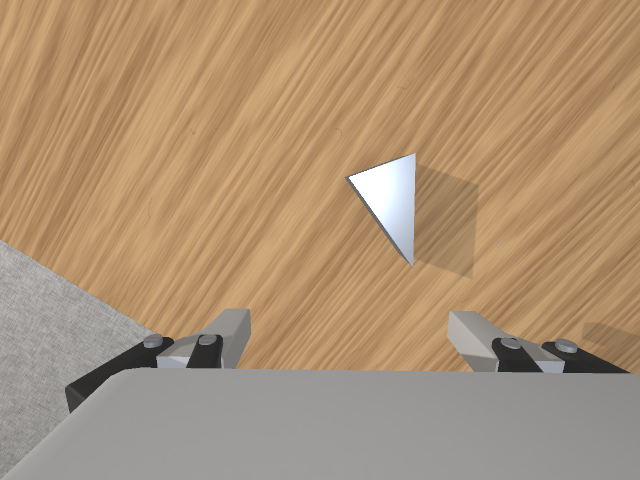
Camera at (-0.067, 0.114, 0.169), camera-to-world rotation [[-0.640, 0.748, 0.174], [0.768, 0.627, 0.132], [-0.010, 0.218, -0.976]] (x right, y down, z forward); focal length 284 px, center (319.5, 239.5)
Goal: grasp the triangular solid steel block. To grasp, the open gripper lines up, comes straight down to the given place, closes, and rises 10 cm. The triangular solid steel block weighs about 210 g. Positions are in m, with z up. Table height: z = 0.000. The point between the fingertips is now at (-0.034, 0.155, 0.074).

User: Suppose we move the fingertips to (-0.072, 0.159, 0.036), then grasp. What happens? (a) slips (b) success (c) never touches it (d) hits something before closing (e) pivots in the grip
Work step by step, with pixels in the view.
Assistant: Open fingertips: (325, 231) and (477, 232)
Their height above the table: 0.036 m
Way in: clear.
Between the pads: nothing. They close 0.006 m short of it.
Answer: c

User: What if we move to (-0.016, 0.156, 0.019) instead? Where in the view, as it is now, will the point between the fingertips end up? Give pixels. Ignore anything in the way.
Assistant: (321, 296)

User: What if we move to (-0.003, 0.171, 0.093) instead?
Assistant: (330, 446)

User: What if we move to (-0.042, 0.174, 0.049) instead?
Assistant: (387, 308)

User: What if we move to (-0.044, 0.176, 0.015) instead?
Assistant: (378, 280)

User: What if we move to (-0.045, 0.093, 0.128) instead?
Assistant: (105, 204)

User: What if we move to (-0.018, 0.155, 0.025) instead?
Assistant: (322, 297)
